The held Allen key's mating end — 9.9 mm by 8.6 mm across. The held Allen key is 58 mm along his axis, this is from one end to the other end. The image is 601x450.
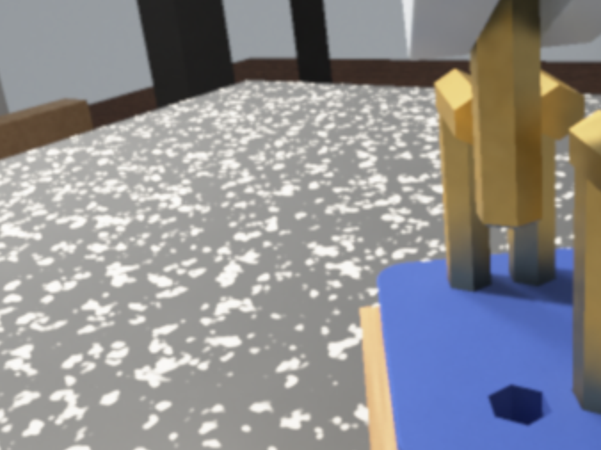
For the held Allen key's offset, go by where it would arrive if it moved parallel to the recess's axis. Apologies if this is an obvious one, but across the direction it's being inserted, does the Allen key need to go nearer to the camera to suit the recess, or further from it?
nearer
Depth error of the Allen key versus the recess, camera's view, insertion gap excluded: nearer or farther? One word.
farther
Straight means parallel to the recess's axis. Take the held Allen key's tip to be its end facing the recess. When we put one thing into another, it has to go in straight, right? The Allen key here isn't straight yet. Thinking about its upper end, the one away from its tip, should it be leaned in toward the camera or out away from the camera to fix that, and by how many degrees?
In toward the camera, 3 degrees.
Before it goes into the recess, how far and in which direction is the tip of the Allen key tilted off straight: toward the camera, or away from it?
3° toward the camera
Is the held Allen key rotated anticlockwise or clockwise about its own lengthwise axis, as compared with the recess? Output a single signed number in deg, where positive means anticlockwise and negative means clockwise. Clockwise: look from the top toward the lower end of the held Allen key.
0
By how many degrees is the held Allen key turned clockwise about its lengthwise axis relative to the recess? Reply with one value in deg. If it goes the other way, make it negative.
0
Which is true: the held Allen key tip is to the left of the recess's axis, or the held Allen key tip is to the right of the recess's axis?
Left
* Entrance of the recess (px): (519,404)
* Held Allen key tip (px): (508,219)
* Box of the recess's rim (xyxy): [488, 385, 551, 424]
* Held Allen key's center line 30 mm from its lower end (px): (503,15)
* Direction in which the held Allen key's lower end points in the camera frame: [0.10, 0.96, 0.27]
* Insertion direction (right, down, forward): [0.12, 0.94, 0.32]
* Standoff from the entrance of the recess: 31 mm
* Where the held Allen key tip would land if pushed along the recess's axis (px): (513,390)
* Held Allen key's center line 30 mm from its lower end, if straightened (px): (503,16)
